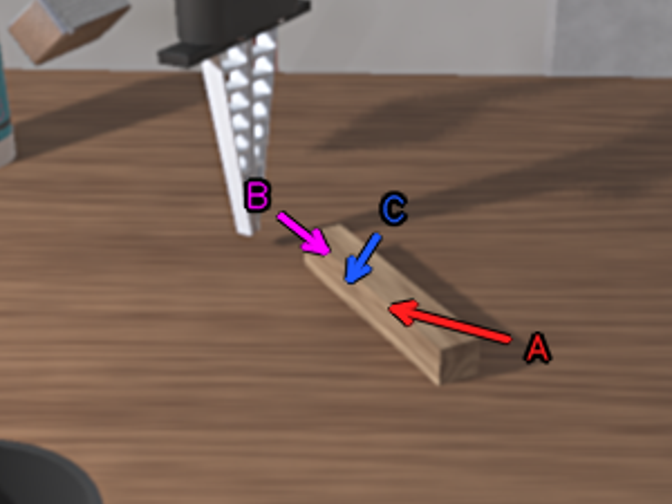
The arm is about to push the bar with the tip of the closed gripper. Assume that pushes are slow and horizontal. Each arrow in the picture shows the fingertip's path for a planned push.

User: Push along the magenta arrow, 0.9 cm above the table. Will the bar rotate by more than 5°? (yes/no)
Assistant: no

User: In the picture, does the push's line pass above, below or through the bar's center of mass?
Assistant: Through it

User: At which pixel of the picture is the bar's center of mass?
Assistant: (385, 298)

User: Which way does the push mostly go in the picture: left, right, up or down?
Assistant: right

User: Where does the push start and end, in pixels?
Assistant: From (281, 216) to (324, 250)
